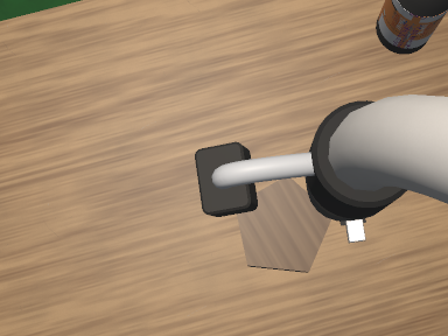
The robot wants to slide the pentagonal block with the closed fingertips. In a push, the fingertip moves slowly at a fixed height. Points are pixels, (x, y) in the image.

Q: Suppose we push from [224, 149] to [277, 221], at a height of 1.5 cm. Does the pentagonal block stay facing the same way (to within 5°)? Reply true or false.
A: true
